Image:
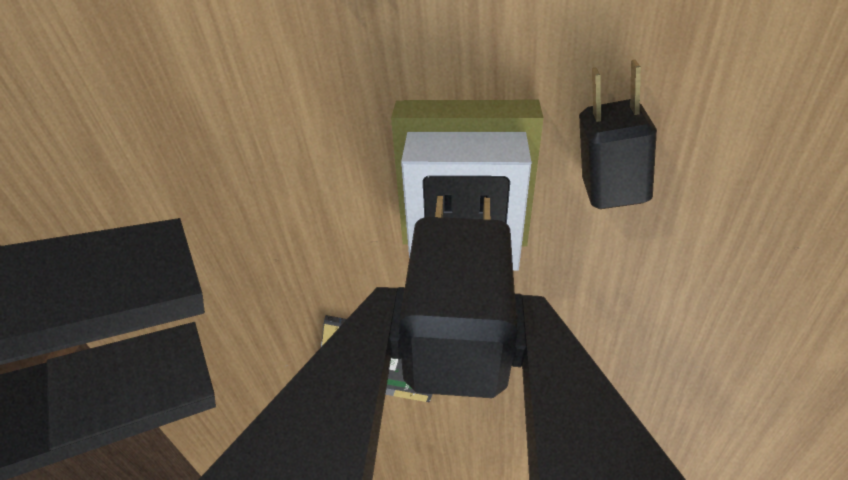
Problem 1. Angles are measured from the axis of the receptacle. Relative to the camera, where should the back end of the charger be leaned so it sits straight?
Toward the camera
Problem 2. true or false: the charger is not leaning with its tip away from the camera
true
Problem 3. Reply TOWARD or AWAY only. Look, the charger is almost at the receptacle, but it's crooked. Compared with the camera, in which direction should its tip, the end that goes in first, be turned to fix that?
AWAY
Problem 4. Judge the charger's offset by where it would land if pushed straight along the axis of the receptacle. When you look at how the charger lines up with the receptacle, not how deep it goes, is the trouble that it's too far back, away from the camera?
No
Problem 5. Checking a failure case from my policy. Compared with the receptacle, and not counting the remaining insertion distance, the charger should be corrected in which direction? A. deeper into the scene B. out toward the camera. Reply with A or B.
A
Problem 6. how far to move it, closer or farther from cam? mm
farther, 23.0 mm
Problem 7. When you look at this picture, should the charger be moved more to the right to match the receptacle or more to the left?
right
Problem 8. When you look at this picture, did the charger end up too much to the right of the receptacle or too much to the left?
left
